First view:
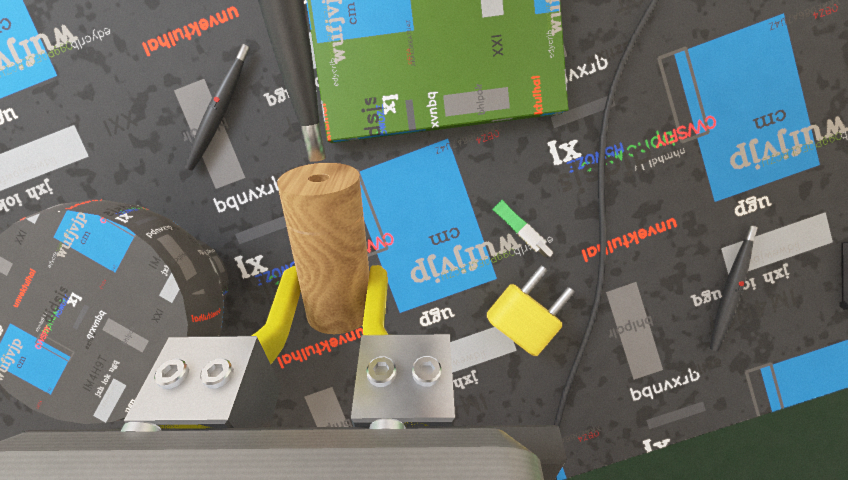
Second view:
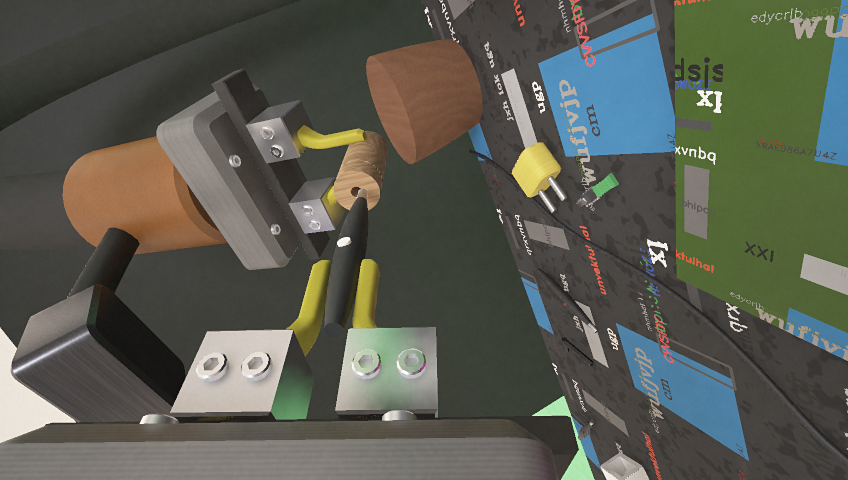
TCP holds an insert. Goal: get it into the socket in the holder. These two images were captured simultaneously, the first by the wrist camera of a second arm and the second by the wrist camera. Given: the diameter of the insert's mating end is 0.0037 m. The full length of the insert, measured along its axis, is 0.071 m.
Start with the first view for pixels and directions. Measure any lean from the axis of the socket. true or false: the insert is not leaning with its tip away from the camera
true
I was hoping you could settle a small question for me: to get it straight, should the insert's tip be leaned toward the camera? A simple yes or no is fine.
No
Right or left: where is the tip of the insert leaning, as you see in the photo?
right
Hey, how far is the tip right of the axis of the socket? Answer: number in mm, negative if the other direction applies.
0.3
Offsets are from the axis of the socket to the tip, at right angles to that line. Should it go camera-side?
Yes.
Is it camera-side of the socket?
No.
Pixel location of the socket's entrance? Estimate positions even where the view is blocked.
(319, 177)
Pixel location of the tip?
(317, 159)
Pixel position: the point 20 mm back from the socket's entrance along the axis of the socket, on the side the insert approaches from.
(303, 78)
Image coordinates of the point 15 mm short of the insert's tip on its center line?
(300, 85)
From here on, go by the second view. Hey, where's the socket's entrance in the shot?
(356, 192)
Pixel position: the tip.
(363, 193)
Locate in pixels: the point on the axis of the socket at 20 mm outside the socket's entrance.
(348, 222)
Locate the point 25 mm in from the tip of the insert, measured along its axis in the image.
(355, 226)
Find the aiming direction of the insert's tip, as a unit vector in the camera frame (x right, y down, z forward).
[-0.04, -0.50, 0.86]
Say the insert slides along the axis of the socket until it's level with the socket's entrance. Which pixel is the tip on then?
(364, 189)
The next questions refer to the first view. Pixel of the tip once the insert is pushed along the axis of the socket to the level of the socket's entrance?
(319, 172)
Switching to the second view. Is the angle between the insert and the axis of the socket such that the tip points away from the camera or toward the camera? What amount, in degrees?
7 degrees away
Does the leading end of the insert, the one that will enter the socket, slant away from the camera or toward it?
away
